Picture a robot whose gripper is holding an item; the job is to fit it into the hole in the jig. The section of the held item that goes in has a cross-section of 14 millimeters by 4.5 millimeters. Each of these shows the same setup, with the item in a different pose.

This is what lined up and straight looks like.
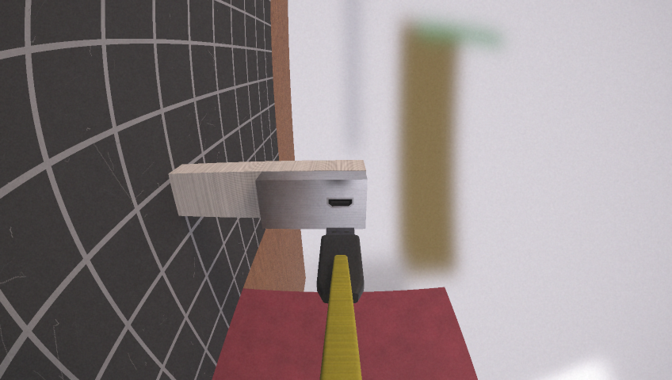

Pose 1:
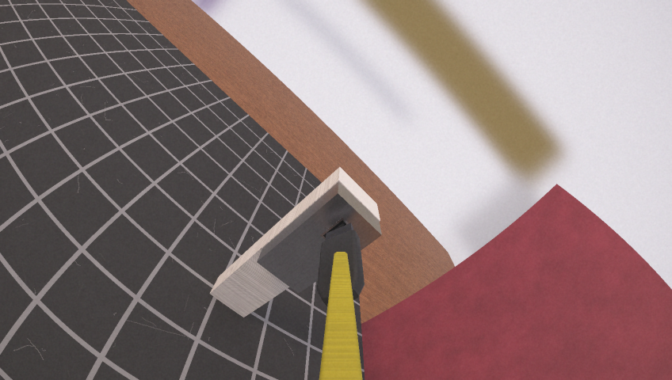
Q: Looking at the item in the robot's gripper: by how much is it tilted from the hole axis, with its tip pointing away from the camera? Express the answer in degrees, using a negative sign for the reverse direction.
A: +1
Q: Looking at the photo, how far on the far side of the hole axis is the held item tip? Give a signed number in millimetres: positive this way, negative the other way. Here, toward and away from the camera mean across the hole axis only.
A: -3.7
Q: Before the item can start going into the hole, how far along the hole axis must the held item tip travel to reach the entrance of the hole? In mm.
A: 5.8 mm

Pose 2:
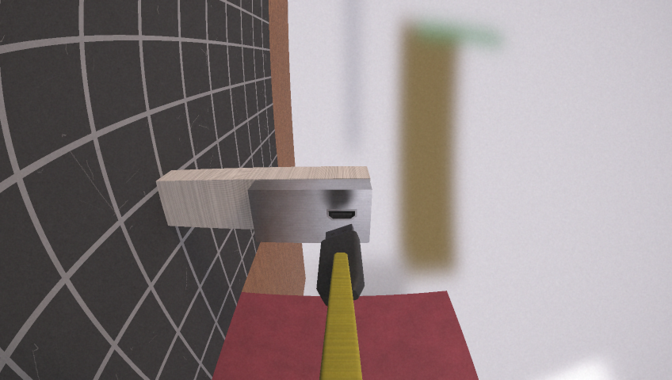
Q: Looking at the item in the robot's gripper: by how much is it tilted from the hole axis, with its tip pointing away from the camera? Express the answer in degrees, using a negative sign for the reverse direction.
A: 0
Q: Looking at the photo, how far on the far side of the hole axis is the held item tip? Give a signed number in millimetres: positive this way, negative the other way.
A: +1.4
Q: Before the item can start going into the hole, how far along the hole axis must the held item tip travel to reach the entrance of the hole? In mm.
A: 14.6 mm
